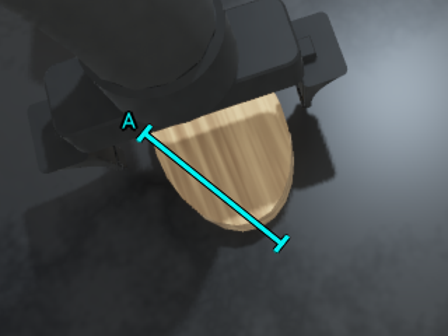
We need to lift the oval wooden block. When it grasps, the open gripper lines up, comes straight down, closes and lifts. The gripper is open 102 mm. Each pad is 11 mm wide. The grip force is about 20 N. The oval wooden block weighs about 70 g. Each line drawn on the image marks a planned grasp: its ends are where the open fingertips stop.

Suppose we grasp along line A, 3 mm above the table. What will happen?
It slips out as the fingers close.
